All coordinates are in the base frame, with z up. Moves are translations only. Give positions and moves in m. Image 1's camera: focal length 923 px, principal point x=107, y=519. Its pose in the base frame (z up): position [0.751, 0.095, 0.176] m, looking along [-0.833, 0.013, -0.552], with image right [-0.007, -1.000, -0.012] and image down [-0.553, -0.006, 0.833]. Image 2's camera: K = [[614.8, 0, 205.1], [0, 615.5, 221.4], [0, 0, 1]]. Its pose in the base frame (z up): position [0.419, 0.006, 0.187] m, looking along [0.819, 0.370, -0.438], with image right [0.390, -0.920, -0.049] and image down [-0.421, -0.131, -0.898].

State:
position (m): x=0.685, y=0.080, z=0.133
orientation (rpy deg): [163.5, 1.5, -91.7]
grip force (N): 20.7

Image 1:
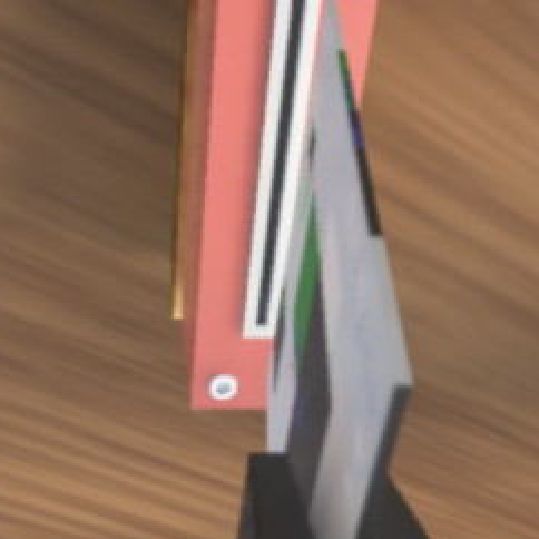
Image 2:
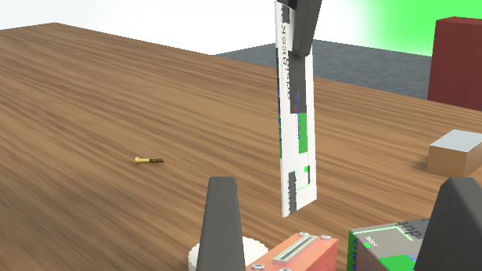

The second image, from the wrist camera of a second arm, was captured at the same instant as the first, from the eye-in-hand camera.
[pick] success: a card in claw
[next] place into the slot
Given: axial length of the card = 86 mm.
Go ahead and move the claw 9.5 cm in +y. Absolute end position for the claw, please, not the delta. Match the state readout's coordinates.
x=0.685, y=0.175, z=0.133

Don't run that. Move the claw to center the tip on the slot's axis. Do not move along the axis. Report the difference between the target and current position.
x=0.000, y=0.000, z=0.000
